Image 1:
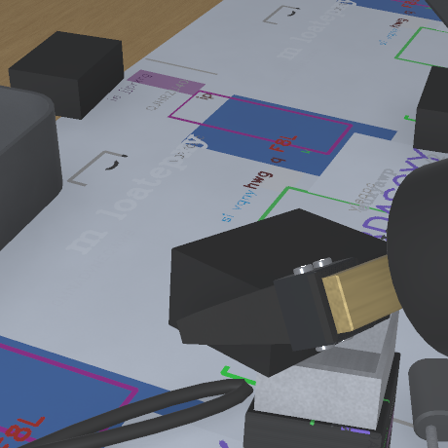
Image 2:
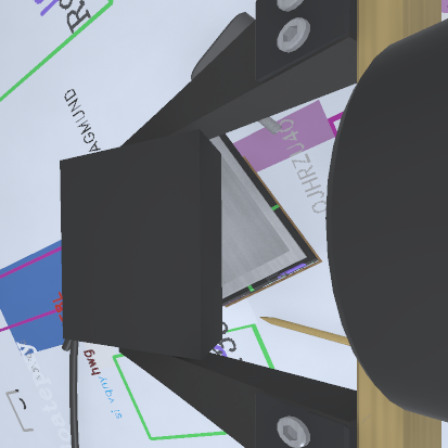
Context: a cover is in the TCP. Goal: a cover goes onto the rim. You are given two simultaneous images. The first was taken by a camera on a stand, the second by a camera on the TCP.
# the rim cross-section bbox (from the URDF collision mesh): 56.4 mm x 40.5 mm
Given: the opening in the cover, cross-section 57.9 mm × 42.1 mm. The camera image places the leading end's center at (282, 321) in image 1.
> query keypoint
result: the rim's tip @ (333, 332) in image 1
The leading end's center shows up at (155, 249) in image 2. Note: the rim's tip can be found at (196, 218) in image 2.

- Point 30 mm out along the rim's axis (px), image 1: (341, 252)
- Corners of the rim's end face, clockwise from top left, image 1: (293, 293), (399, 309), (381, 379), (257, 359)
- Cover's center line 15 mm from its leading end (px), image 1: (285, 282)
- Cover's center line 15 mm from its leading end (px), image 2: (139, 248)
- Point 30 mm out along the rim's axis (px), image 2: (166, 206)
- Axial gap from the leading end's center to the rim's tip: 2.1 mm
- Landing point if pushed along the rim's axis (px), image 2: (157, 249)
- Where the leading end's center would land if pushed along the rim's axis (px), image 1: (282, 327)
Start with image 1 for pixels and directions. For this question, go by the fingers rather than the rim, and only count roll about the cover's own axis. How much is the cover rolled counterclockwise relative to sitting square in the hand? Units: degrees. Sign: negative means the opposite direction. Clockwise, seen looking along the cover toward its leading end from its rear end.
0
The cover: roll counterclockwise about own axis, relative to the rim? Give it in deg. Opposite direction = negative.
-30
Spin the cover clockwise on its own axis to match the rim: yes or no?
No
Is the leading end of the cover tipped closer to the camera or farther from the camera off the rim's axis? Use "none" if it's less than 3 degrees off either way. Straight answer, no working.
none
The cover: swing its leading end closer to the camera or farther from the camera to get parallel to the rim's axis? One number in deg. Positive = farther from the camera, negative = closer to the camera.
-2
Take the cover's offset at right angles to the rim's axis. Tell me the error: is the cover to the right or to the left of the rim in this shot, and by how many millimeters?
To the left, 18.1 millimeters
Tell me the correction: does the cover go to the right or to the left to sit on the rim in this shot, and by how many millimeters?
To the right, 18.1 millimeters
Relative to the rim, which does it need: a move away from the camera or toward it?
toward
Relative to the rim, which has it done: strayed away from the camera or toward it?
away
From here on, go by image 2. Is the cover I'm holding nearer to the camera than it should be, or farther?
It's farther than it should be.
